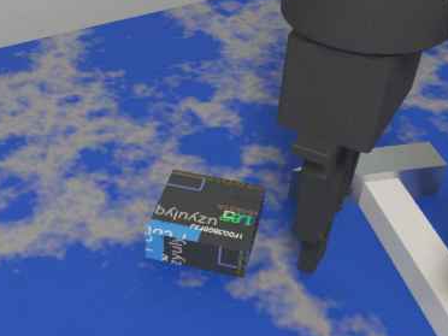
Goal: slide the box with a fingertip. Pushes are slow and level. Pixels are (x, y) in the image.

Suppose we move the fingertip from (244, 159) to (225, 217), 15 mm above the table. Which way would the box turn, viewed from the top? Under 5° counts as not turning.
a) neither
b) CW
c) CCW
b
